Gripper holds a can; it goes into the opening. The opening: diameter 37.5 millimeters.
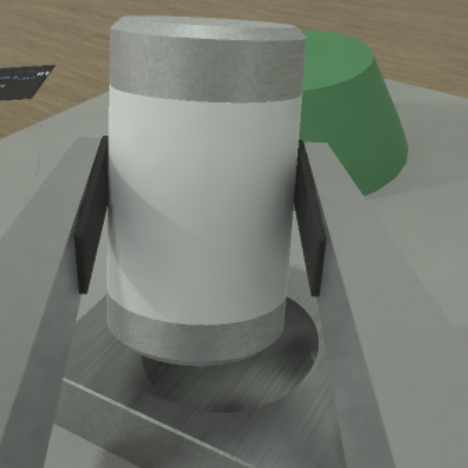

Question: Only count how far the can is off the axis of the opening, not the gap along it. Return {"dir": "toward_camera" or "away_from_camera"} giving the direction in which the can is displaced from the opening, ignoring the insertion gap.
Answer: {"dir": "toward_camera"}

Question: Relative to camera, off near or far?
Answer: Near

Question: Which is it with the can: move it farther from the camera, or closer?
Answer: Move it farther from the camera, 1.1 mm.

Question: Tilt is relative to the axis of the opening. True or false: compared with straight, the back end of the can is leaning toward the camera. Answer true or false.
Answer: false

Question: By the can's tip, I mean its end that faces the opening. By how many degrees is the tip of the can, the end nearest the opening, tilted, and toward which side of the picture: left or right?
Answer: 10° to the left

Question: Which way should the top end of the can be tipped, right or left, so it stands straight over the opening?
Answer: It should be tipped left.

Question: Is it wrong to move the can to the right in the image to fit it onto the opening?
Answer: No
